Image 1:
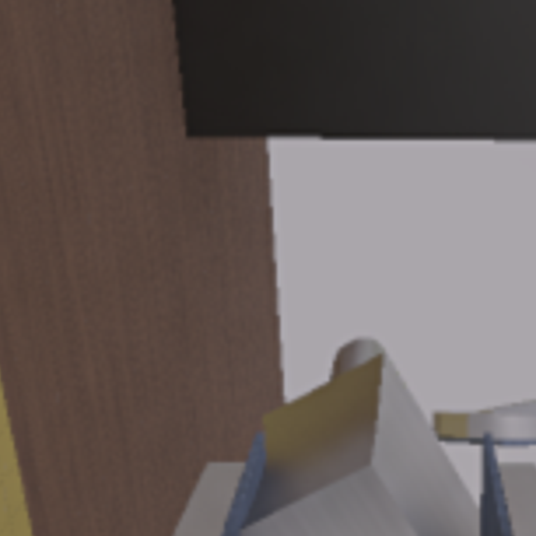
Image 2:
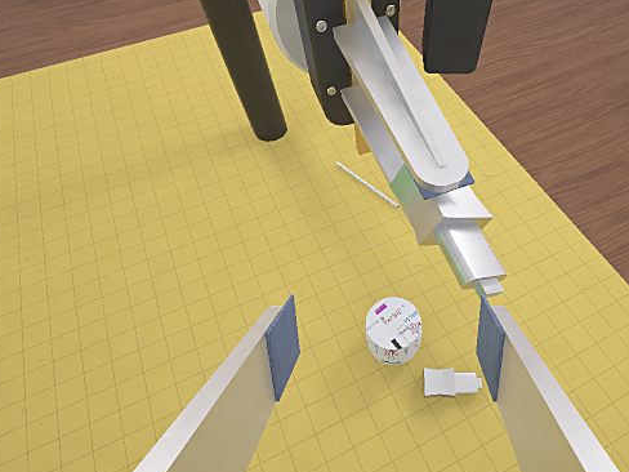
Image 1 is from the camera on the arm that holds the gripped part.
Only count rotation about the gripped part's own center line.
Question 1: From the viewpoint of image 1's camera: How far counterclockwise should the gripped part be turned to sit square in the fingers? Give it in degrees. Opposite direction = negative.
-29.7

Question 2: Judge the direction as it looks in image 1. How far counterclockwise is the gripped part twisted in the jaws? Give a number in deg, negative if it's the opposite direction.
+29.7

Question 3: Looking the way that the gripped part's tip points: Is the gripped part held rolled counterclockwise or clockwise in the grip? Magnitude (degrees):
29.7° counterclockwise
